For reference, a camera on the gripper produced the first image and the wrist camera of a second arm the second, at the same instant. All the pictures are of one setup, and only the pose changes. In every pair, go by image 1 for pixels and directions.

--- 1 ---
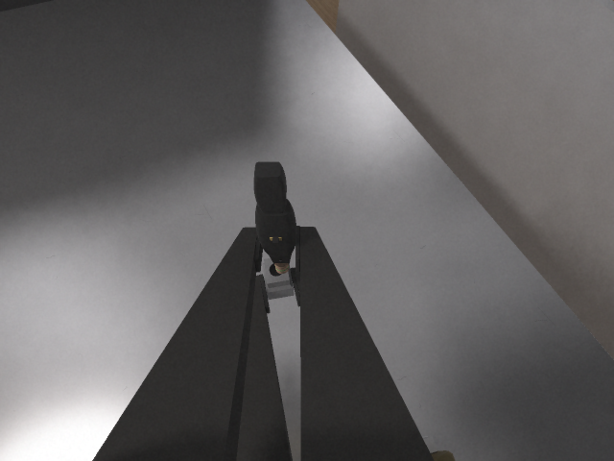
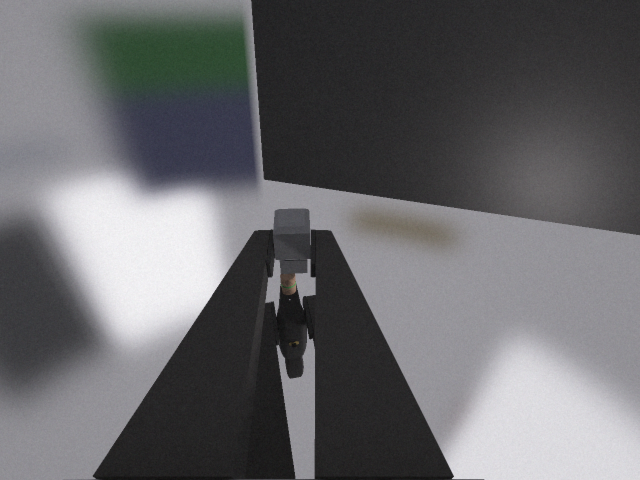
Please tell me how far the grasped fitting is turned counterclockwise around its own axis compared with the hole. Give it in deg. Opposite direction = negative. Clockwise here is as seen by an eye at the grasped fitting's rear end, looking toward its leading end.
-9.4

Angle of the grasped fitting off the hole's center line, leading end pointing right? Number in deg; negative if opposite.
0.0

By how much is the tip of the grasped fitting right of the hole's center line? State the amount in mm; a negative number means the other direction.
3.1
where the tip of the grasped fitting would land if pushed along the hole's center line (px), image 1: (283, 271)
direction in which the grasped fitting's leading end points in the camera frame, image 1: [0.00, 0.46, 0.89]

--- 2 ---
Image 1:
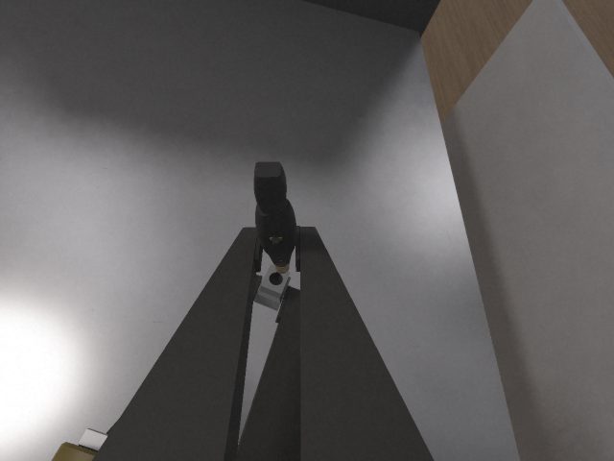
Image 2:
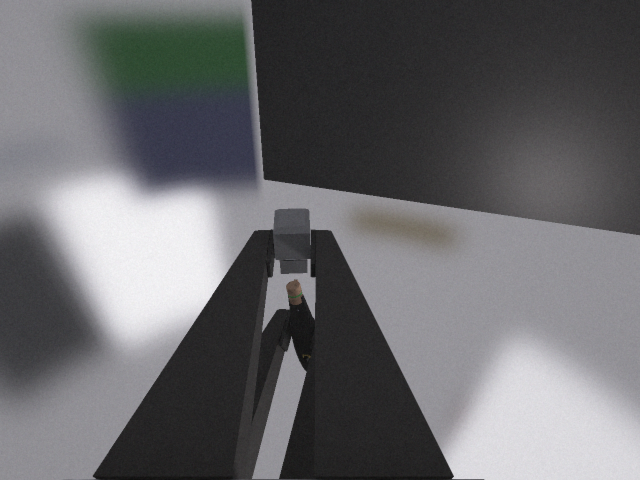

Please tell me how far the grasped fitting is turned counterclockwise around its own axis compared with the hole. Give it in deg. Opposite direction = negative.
19.9

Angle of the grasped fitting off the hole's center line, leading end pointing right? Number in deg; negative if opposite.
9.9

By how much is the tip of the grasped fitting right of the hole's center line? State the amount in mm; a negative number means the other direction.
1.3
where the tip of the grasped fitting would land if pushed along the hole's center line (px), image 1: (278, 278)
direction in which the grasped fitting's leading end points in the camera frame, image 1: [0.00, 0.46, 0.89]
